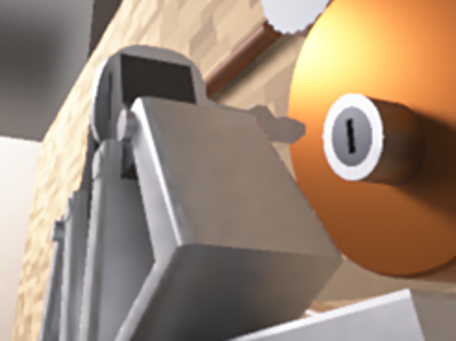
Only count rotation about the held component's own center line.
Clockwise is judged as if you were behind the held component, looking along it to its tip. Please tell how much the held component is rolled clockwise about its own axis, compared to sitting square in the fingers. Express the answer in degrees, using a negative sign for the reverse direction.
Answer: +25
